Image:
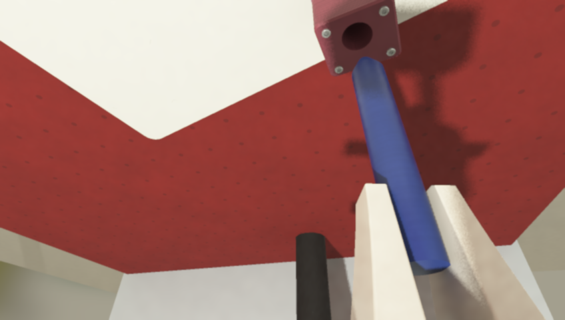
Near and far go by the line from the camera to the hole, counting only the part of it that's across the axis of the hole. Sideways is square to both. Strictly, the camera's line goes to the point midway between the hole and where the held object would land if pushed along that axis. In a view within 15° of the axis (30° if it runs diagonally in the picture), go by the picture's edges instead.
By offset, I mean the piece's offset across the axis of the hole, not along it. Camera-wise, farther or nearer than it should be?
Farther
